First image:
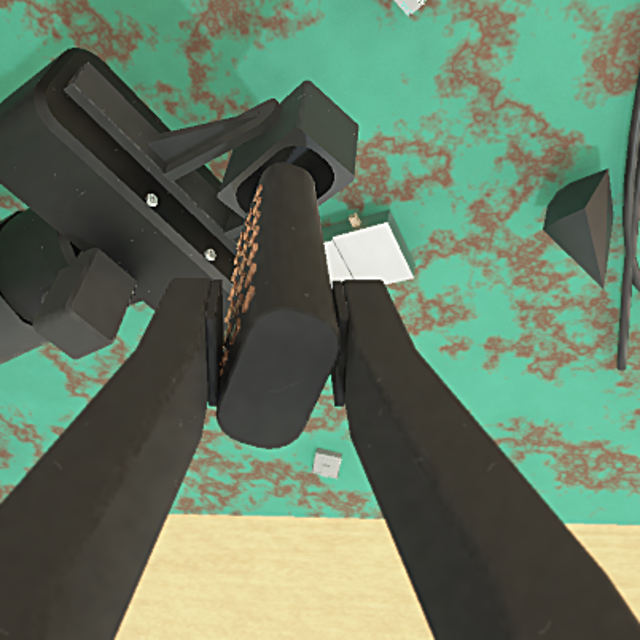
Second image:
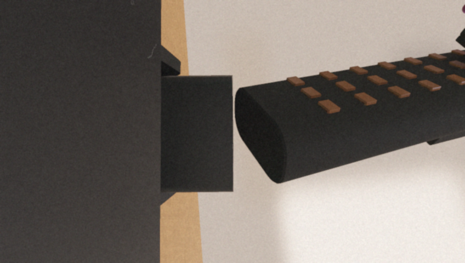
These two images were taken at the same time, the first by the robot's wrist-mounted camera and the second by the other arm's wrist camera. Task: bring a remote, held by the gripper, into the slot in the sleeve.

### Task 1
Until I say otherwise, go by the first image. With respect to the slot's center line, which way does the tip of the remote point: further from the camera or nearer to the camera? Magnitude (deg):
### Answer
21° further
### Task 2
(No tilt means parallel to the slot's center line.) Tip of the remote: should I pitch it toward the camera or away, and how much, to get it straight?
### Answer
Toward, 21°
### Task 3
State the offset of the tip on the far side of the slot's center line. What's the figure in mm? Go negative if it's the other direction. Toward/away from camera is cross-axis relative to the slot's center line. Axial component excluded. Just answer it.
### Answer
4.9
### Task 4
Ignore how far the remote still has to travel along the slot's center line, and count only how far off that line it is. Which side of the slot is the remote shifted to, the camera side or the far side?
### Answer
The far side, 4.9 mm.
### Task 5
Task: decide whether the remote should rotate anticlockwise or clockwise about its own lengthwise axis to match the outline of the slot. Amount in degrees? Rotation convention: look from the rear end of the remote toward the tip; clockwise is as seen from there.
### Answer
23° clockwise
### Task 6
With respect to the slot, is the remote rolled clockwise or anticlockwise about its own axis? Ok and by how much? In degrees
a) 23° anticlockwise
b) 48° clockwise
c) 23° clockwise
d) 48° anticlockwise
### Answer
a
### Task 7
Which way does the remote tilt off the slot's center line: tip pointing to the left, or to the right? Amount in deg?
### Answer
4° left
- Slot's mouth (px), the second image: (232, 122)
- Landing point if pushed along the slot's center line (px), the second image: (233, 132)
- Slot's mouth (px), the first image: (283, 187)
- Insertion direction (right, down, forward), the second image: [-1.00, 0.01, 0.01]
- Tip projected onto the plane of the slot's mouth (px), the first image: (280, 198)
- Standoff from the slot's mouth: 6.3 mm
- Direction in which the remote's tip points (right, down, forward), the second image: [-0.93, 0.20, -0.30]
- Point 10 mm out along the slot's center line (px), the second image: (266, 122)
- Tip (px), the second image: (255, 132)
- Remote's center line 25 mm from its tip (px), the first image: (277, 236)
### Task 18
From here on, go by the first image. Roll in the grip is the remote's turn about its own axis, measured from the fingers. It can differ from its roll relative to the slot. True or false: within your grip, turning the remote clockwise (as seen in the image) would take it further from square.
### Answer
True
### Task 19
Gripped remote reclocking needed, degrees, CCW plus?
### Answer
+20°
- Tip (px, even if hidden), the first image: (277, 209)
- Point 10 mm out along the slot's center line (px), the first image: (279, 205)
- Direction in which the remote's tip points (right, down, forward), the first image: [-0.01, -0.38, 0.93]
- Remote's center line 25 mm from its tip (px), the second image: (328, 116)
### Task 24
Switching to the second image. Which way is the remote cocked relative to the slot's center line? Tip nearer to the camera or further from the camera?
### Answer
Nearer
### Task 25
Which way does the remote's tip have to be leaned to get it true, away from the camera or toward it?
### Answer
Away
